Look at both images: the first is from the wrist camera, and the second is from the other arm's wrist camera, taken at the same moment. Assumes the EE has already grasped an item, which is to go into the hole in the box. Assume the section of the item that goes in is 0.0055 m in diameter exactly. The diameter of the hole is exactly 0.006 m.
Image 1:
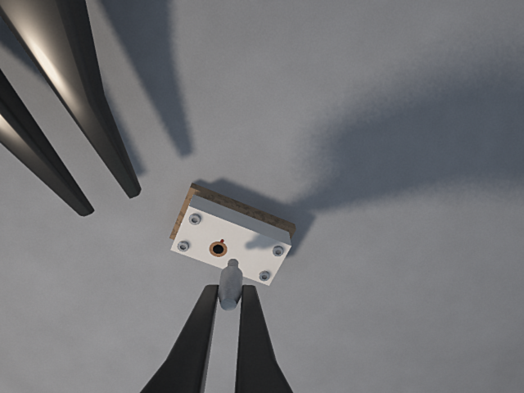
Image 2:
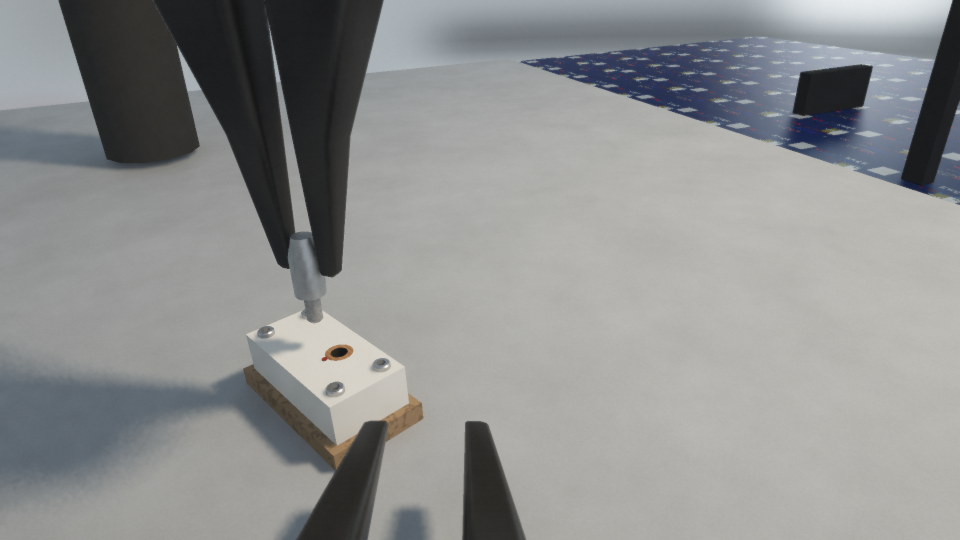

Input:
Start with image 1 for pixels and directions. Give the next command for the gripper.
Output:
Shift the item 8.8 mm to the left. Then guide it straight in.

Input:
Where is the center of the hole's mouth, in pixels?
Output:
(218, 249)

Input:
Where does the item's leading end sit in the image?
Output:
(233, 262)

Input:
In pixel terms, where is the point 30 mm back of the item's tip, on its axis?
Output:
(228, 301)

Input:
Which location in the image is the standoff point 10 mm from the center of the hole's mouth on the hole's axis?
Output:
(216, 259)

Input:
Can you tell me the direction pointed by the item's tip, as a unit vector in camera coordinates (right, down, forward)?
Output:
[-0.01, -0.41, 0.91]

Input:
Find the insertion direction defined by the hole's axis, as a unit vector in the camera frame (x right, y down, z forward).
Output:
[-0.02, -0.40, 0.92]

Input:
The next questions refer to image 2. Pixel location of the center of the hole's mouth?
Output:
(339, 352)

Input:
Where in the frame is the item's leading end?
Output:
(315, 320)

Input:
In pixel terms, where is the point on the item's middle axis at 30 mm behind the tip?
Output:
(302, 241)

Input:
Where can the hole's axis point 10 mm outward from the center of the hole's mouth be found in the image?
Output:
(334, 328)

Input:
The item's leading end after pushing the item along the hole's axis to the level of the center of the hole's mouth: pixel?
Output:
(320, 345)

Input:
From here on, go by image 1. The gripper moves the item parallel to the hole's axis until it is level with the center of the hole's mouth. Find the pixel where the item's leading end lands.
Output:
(234, 250)
